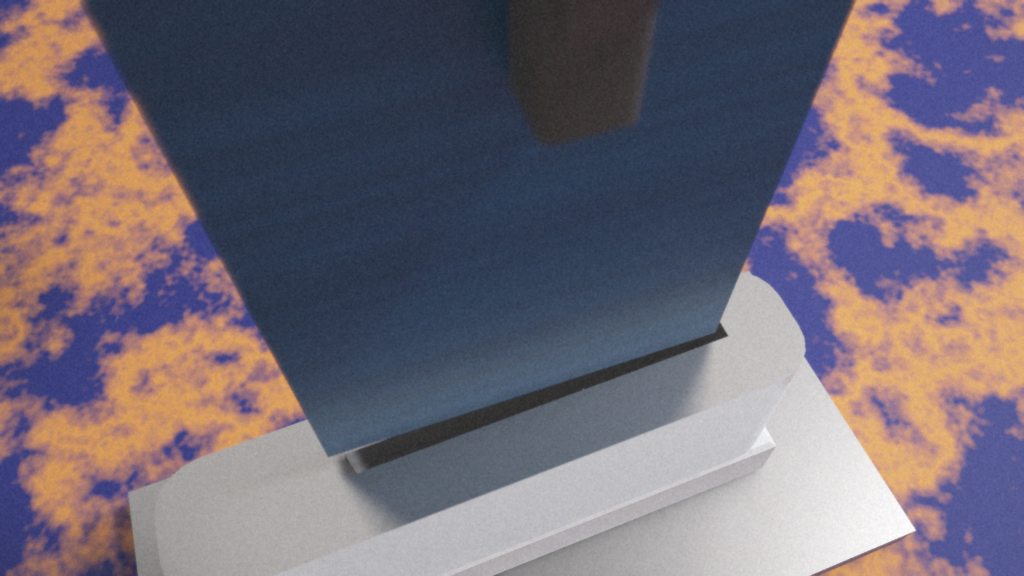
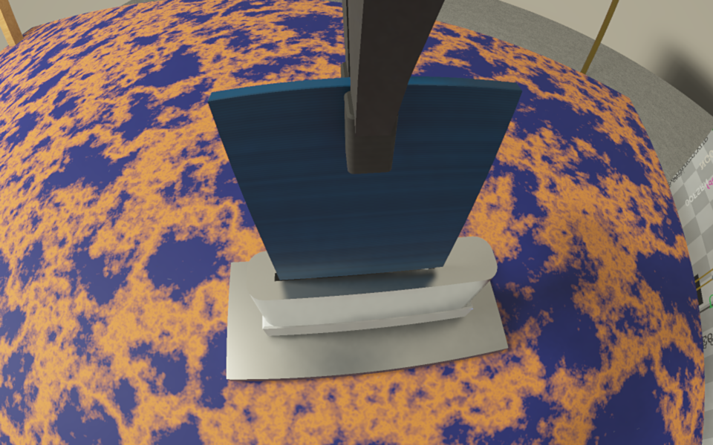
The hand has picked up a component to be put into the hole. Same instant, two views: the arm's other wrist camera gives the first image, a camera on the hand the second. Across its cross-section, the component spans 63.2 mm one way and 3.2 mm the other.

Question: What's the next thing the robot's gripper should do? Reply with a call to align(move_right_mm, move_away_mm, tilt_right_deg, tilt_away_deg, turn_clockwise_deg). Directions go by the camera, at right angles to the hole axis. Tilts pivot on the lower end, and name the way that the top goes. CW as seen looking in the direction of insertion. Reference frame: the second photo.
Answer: align(-2.3, 0.7, 2, 1, -1)

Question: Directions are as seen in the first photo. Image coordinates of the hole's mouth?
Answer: [542, 393]

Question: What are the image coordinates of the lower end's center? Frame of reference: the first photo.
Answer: [527, 383]

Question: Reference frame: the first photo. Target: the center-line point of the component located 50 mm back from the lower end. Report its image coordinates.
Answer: [532, 171]

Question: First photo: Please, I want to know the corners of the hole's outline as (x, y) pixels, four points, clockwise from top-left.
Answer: [344, 454], [717, 318], [728, 336], [350, 475]

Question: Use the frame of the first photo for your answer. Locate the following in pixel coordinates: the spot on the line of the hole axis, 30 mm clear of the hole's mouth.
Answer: [539, 295]

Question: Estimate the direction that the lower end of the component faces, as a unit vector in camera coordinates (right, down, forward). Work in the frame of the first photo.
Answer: [0.00, 0.54, 0.84]

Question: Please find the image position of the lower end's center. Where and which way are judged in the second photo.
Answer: [362, 270]

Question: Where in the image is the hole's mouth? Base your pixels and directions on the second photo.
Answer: [356, 271]

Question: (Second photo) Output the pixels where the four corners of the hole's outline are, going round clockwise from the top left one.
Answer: [274, 272], [432, 260], [434, 268], [274, 281]

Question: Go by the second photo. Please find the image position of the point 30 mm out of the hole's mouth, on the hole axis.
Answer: [361, 229]

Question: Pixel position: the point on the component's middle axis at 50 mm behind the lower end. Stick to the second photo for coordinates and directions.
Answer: [367, 183]

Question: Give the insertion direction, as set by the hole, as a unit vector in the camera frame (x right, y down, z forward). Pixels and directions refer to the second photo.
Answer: [-0.04, 0.54, 0.84]

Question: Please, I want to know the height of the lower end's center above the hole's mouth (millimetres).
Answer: 2.9 mm

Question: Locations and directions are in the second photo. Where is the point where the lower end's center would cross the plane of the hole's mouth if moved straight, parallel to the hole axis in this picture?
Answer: [361, 273]

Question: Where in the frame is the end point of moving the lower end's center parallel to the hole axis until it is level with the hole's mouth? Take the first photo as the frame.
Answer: [527, 391]

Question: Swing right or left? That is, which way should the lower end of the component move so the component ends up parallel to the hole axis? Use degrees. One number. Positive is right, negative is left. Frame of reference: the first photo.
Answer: 2.4
